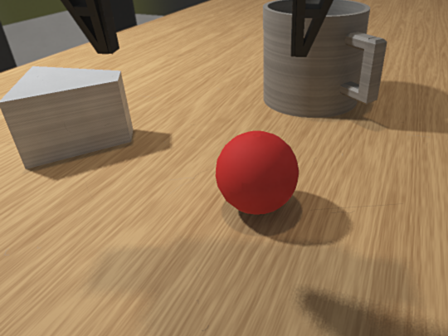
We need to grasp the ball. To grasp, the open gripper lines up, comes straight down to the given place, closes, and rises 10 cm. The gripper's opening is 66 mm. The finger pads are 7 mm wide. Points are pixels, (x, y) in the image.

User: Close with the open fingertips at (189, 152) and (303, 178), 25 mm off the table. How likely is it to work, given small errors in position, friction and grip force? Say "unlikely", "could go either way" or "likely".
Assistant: likely
